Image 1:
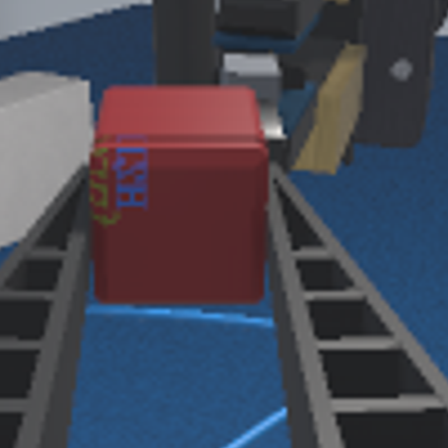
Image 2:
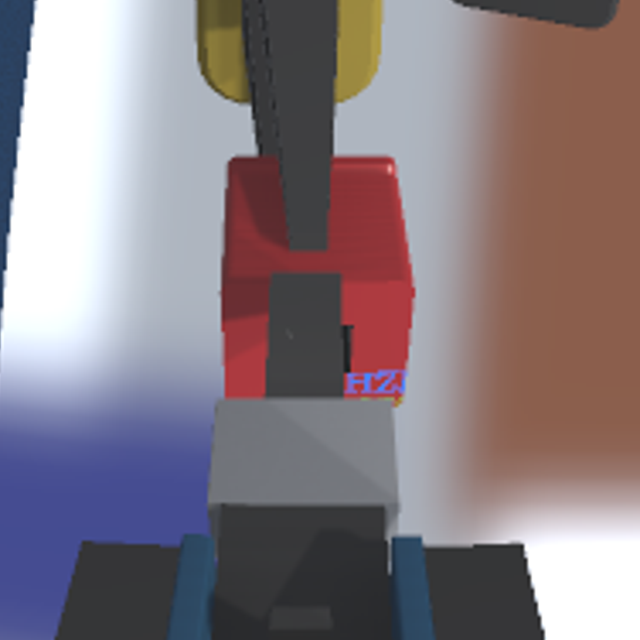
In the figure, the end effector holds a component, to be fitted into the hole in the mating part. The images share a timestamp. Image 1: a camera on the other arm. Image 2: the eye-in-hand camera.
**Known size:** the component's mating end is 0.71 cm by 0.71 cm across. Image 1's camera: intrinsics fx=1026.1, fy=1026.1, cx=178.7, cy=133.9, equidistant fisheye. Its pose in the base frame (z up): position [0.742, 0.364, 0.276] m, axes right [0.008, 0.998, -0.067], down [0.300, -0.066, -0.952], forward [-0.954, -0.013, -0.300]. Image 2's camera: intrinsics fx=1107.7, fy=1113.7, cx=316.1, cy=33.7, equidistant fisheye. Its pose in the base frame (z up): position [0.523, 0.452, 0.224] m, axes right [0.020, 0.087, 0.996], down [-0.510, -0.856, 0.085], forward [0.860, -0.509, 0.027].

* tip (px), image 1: x=257, y=159
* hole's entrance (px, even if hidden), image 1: x=179, y=158
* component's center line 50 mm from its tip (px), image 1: x=241, y=68
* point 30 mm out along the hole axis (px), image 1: x=179, y=90
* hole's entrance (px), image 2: x=316, y=350
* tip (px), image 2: x=306, y=296
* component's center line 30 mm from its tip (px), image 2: x=303, y=540
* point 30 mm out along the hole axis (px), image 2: x=327, y=580
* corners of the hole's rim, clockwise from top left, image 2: x=280, y=325, x=353, y=324, x=350, y=373, x=280, y=374
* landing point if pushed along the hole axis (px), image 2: x=305, y=277
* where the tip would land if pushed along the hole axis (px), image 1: x=259, y=167

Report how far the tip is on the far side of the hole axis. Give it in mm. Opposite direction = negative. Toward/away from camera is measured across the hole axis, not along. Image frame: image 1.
2.5

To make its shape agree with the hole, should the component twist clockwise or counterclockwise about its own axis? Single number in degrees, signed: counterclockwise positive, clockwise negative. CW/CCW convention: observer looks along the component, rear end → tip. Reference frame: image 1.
-1.2

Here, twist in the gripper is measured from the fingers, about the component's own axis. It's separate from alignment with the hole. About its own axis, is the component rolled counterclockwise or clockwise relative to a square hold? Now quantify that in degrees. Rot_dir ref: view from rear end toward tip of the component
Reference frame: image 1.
0.0°

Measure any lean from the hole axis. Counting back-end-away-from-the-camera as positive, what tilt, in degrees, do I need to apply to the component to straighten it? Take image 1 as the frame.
-2.0 degrees

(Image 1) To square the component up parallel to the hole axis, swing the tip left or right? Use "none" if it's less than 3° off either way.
none

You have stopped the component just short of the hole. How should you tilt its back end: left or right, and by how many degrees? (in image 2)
Right, 2.0°
